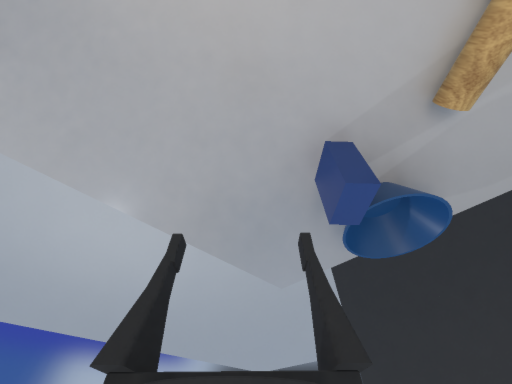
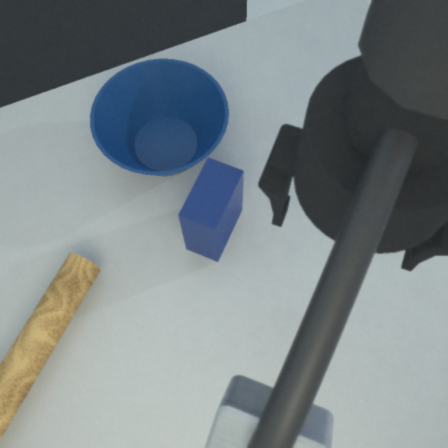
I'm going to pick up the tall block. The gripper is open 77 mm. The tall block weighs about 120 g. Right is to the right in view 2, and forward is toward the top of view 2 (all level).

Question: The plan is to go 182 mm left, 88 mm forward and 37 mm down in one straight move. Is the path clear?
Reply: Yes.
